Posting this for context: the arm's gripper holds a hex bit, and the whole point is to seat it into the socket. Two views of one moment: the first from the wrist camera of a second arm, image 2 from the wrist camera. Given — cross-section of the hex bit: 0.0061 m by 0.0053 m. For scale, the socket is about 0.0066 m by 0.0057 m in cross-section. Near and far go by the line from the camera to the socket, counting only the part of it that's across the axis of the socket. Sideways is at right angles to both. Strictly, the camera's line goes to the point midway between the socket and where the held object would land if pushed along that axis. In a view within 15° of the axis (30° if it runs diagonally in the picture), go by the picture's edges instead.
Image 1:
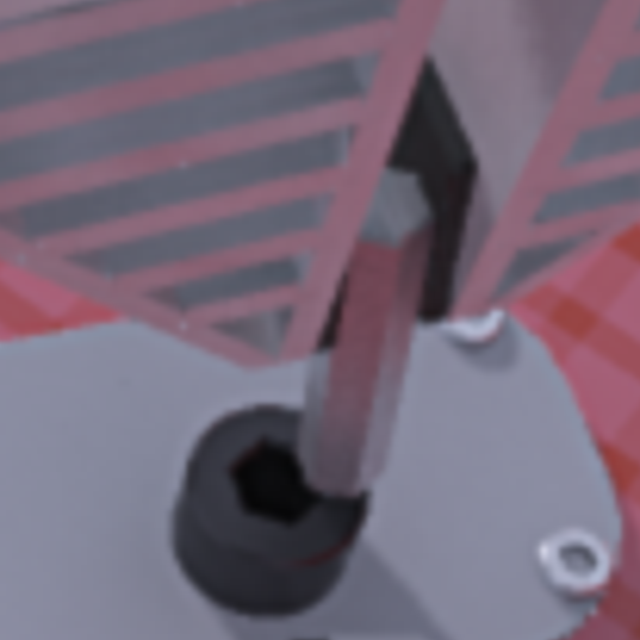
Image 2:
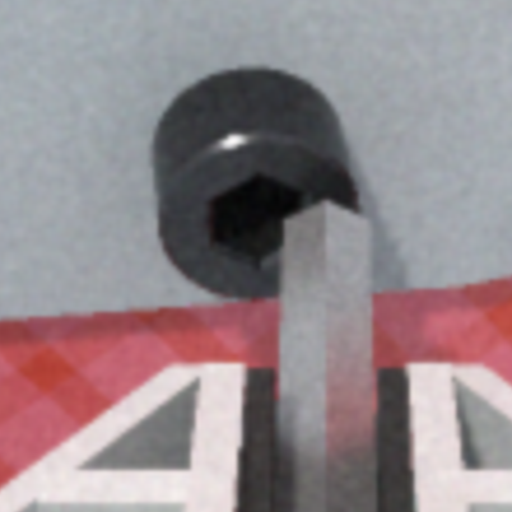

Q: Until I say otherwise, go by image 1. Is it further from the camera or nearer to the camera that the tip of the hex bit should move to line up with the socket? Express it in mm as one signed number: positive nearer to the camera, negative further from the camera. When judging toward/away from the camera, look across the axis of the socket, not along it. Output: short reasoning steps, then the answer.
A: Image 1: tip at [340, 462], socket at [279, 481]
Image 2: tip at [326, 237], socket at [259, 221]
Let g be the gap along the axis, d the offset away from image 1's camera, and s the offset to the right in image 1
s ≈ 3.4 mm
In image 1 it looks 2.7 mm out along the axis: 0.51 g + 0.86 d - 0.02 s = 2.7
In image 2 it looks 1.6 mm out along the axis: 0.58 g - 0.6 d + 0.56 s = 1.6
Solving: g = 1.7 mm, d = 2.2 mm
Answer: 2.2
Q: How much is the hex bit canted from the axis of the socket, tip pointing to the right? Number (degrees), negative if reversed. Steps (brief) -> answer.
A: Tip at [340, 462]
30 mm back along its center line: [380, 222]
If it were straight, that would be at [440, 213]
The difference has a component of 52.5 px to the left
At about 17.38 px/mm, that's 52.5 / 17.38 = 3.0 mm
Its rear end leans asin(3.0 / 30) = 6° that way, so its tip points to the right
Answer: 6
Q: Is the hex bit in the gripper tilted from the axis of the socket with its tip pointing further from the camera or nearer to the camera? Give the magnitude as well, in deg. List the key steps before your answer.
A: Tip at [340, 462]
30 mm back along its center line: [380, 222]
If it were straight, that would be at [440, 213]
The difference has a component of 26.3 px nearer to the camera
At about 13.65 px/mm, that's 26.3 / 13.65 = 1.9 mm
Its rear end leans asin(1.9 / 30) = 4° that way, so its tip points further from the camera
Answer: Further, 4°
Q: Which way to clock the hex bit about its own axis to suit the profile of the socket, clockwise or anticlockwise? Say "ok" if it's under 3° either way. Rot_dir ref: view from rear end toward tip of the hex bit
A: ok
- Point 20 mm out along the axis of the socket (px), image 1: [335, 328]
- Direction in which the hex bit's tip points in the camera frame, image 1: [0.10, 0.52, 0.85]
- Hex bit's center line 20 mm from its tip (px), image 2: [326, 448]
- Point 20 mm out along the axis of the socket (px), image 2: [293, 429]
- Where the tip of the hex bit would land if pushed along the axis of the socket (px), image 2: [322, 221]
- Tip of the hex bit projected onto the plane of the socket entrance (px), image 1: [335, 474]
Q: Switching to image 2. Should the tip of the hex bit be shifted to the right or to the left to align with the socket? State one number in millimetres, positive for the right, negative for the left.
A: -3.9
